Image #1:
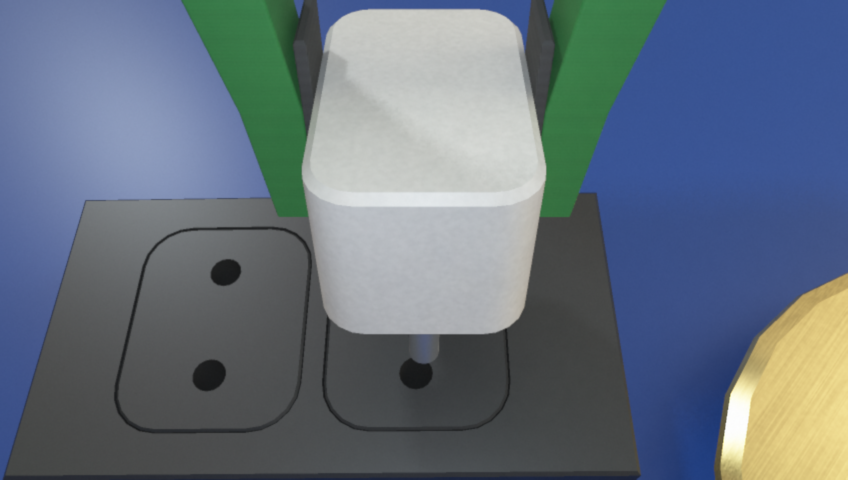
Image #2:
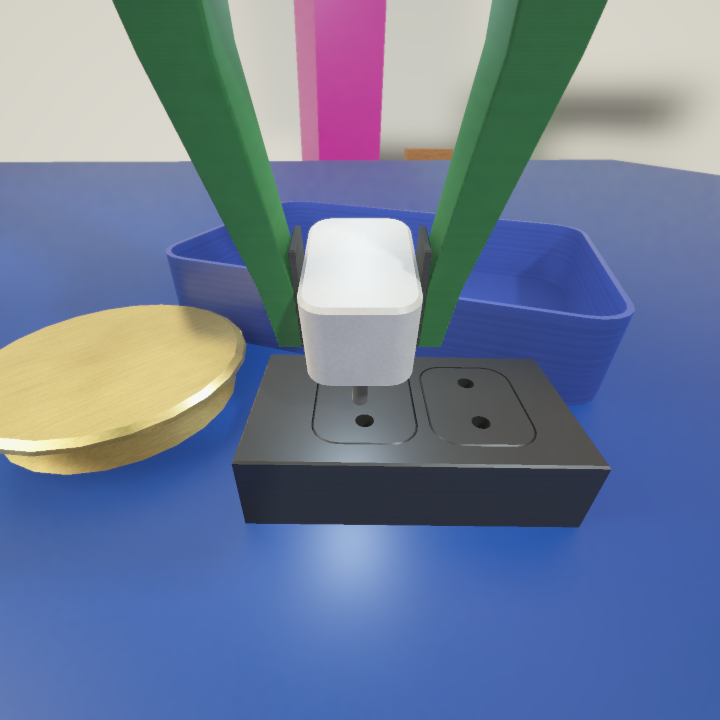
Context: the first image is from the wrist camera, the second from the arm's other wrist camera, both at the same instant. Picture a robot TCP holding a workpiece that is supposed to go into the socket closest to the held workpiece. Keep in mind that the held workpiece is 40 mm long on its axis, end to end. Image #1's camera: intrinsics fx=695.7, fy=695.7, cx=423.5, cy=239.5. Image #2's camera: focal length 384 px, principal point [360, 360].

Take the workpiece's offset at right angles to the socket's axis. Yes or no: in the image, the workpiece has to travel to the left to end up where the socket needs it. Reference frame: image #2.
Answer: No

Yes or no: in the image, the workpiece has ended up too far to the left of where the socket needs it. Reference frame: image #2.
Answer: Yes

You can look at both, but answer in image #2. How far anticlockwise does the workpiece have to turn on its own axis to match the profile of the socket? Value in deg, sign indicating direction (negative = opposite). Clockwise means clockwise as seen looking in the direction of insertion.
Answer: 0

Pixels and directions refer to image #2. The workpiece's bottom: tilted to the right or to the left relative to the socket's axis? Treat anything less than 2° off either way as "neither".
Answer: neither

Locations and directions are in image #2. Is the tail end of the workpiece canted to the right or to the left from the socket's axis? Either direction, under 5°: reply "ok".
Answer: ok

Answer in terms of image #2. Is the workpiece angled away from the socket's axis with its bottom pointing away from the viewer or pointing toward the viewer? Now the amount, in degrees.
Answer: 13° away

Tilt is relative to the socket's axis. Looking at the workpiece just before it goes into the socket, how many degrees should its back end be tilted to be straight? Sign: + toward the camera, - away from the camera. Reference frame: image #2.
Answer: -13°

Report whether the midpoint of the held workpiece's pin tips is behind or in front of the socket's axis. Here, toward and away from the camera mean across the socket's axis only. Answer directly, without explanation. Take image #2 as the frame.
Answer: behind

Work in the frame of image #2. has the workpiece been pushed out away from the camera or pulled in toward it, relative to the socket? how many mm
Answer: pushed out away from the camera, 1.0 mm
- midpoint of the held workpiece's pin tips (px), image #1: [424, 302]
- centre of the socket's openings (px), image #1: [416, 319]
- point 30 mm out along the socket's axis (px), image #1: [408, 225]
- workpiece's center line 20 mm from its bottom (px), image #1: [424, 211]
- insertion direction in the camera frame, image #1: [0.02, 0.51, 0.86]
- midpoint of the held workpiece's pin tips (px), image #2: [359, 375]
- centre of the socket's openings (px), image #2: [364, 399]
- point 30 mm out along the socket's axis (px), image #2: [367, 312]
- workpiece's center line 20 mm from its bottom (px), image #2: [359, 324]
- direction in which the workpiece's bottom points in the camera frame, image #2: [0.00, 0.69, 0.72]
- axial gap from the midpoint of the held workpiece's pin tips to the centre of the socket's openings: 8.6 mm
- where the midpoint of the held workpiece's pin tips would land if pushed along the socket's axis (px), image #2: [359, 397]
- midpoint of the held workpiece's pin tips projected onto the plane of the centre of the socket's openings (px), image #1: [425, 324]

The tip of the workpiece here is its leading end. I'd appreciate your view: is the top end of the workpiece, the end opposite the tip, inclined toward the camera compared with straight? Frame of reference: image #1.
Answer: No

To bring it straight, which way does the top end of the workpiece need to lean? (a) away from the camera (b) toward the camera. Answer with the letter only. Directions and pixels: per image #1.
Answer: b

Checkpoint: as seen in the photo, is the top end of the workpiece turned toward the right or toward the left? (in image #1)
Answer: right

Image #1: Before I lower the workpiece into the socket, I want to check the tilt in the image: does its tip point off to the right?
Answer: No
